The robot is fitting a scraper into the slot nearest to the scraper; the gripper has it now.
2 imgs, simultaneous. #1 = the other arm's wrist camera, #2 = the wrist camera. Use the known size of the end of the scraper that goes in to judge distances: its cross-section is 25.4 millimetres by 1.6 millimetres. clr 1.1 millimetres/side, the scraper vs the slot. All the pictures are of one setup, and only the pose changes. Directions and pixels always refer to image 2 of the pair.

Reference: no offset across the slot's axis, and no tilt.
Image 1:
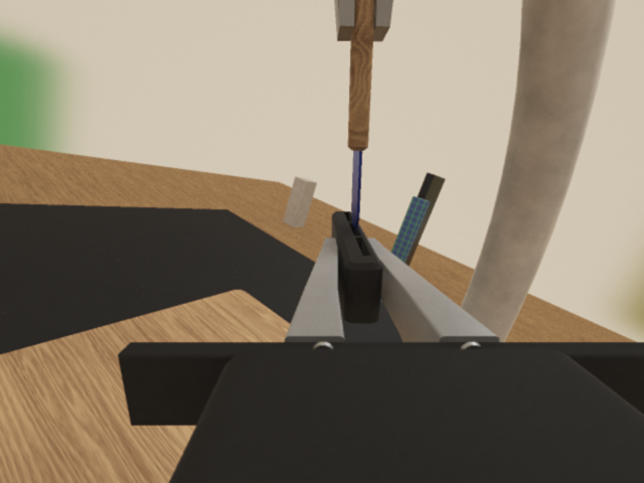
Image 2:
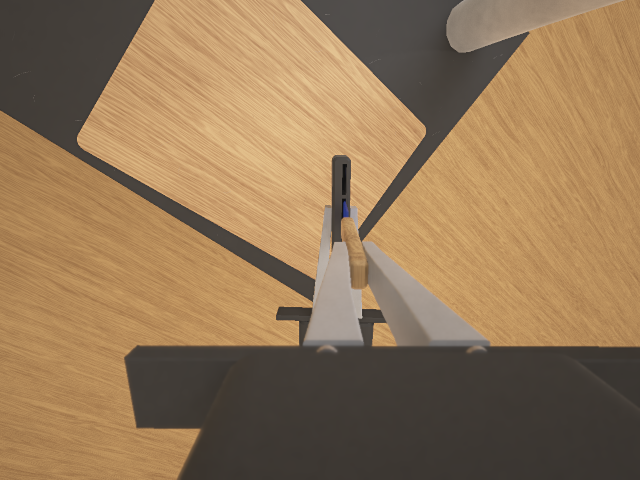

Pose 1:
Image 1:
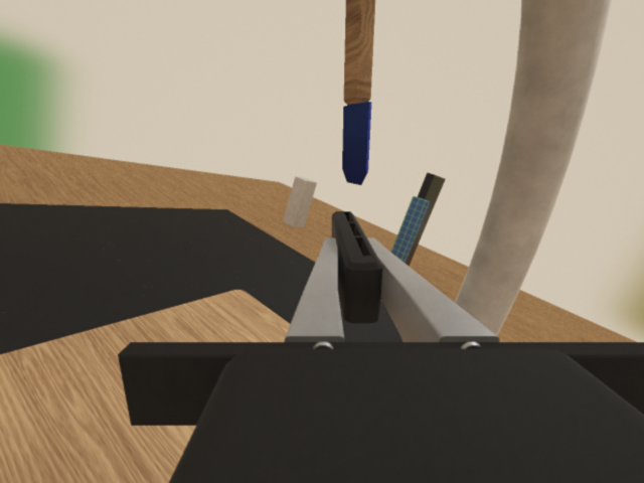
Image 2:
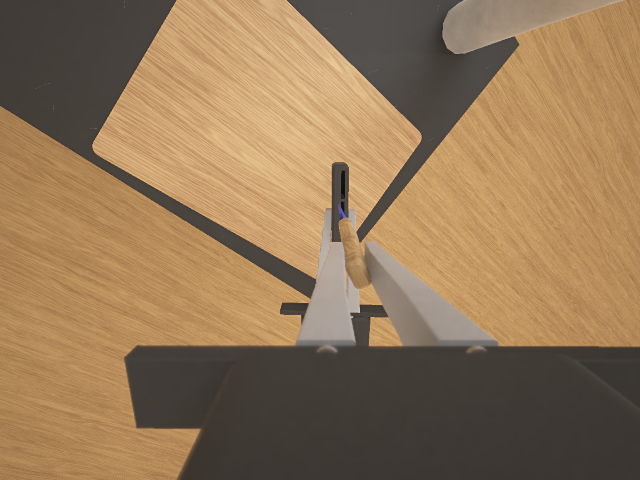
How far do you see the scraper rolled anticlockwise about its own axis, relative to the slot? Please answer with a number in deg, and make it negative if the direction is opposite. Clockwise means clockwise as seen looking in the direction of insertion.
26
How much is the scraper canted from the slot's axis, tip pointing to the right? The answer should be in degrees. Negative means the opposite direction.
0
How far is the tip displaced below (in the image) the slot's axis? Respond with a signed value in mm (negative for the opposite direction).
-7.4

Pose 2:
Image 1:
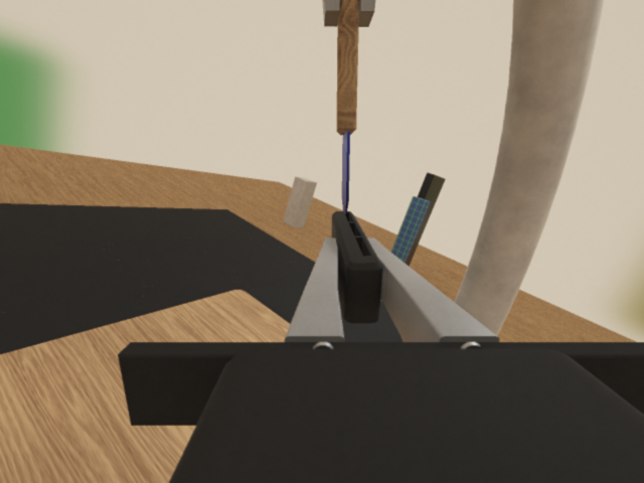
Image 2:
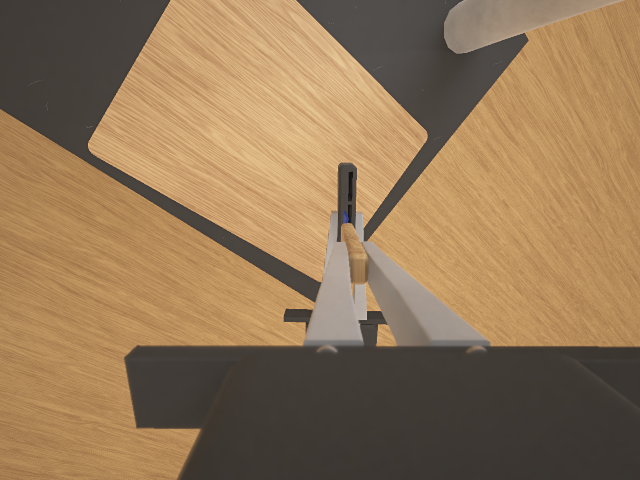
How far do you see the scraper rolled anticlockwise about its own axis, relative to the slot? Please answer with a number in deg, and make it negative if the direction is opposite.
0
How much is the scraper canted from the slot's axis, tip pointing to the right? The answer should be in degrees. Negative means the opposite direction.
-1
